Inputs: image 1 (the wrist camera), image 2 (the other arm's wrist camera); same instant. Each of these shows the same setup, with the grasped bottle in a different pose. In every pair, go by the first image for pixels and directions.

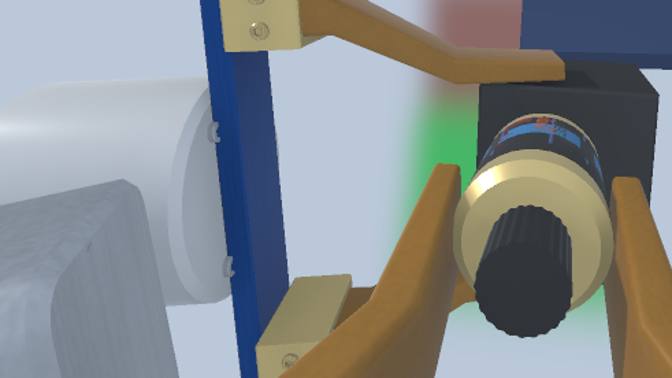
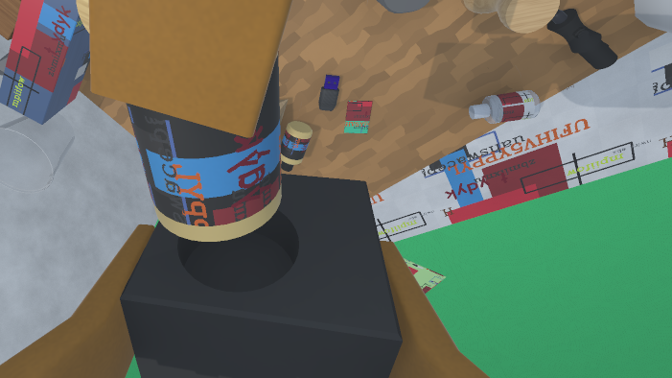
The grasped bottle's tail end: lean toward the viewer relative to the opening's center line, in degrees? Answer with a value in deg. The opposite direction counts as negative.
3.9
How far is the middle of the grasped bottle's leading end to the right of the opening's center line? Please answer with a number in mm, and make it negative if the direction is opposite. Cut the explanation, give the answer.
-0.5
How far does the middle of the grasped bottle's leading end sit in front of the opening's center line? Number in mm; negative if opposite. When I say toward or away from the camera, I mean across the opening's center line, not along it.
3.7
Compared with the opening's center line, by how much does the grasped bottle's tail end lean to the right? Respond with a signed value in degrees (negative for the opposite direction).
-1.3
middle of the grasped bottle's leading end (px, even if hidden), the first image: (542, 166)
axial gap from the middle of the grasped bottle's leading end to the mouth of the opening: 10.4 mm

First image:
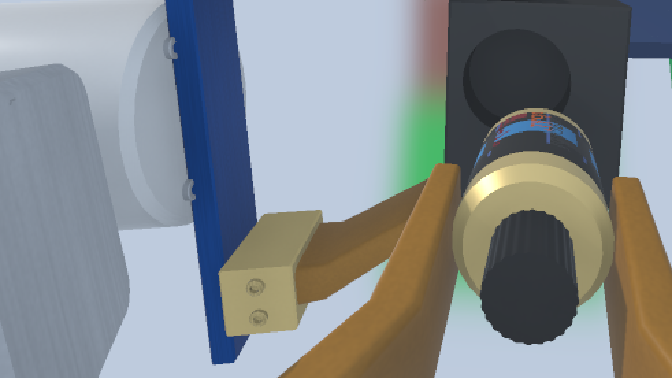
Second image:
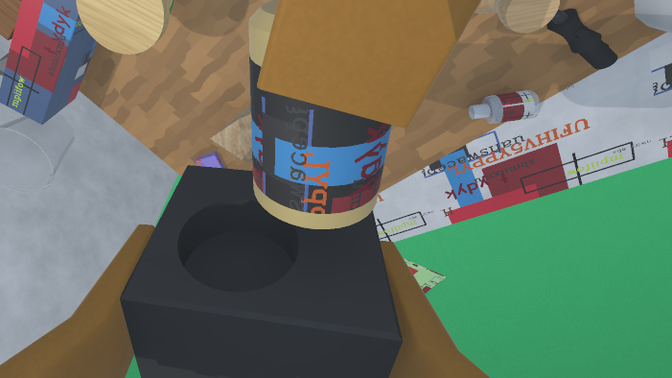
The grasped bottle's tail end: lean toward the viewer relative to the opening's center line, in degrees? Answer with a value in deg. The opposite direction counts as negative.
1.9
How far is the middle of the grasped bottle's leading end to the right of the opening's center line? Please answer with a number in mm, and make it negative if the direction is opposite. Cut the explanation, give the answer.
7.0
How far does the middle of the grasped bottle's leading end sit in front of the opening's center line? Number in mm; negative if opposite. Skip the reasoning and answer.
-14.6
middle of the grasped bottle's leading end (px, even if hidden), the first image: (536, 160)
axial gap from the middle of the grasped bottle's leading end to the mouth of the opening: 9.8 mm

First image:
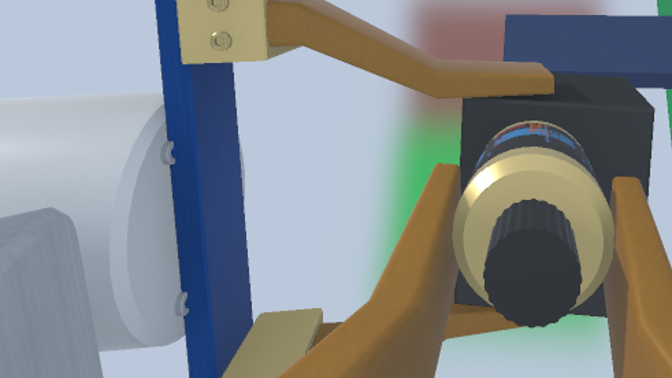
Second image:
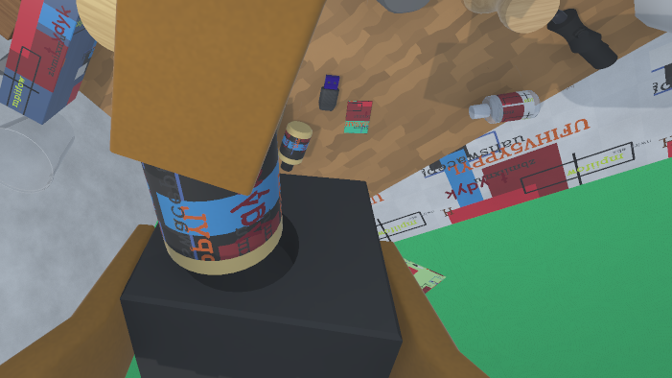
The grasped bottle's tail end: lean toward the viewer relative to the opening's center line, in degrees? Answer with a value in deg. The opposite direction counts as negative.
5.9
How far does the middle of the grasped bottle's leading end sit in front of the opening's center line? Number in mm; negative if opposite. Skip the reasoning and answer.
2.9
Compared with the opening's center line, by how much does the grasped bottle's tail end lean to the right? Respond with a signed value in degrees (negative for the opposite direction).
0.6
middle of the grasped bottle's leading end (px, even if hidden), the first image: (533, 175)
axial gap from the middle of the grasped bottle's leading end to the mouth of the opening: 1.2 mm

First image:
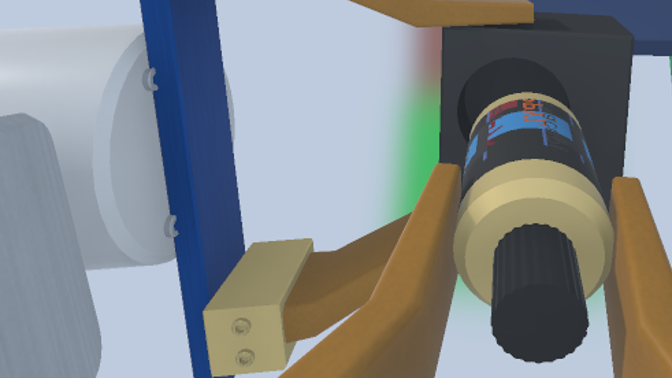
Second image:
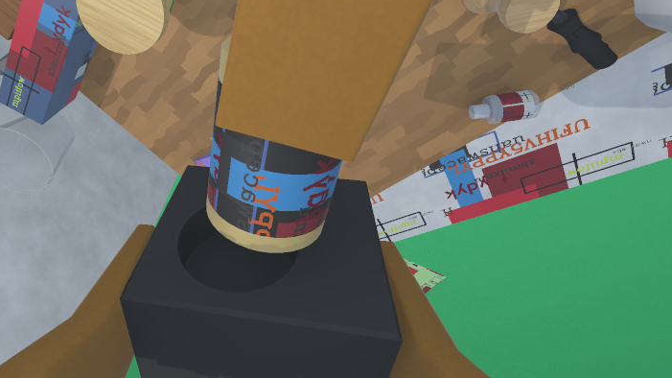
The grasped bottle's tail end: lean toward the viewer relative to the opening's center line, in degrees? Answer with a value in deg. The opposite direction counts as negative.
-6.1
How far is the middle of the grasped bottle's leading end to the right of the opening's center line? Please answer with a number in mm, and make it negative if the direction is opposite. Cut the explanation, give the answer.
3.9
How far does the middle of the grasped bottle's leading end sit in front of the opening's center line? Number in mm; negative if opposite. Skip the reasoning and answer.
-4.6
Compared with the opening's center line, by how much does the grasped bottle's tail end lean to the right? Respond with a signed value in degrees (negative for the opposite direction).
5.5
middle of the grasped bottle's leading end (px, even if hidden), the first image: (526, 141)
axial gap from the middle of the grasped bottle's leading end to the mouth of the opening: 4.1 mm

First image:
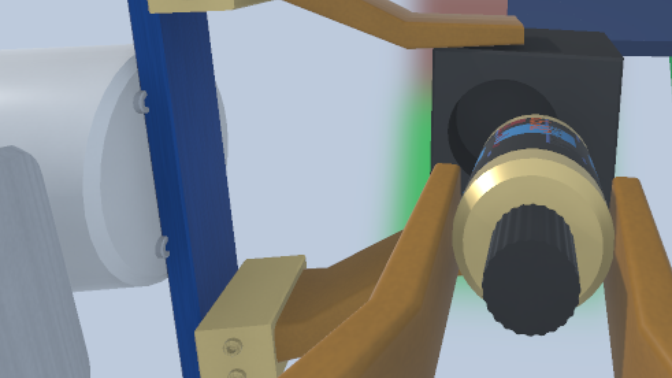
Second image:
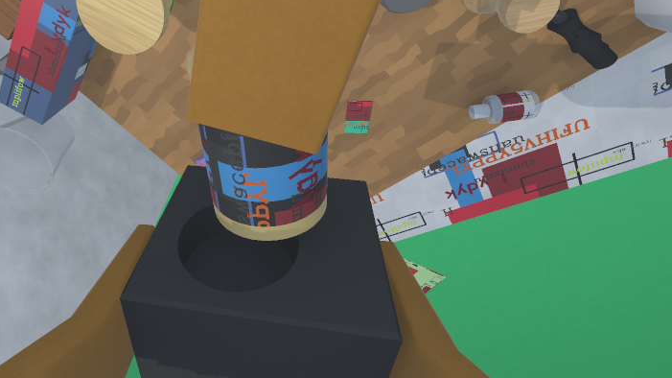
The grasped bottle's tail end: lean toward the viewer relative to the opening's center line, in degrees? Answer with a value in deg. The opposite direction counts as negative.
6.1
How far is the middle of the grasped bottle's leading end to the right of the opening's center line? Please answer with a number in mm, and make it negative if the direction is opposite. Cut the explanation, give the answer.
8.2
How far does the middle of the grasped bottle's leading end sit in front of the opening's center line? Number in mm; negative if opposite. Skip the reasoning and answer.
-5.4
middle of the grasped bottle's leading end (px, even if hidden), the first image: (535, 168)
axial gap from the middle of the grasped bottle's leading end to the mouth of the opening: 3.4 mm
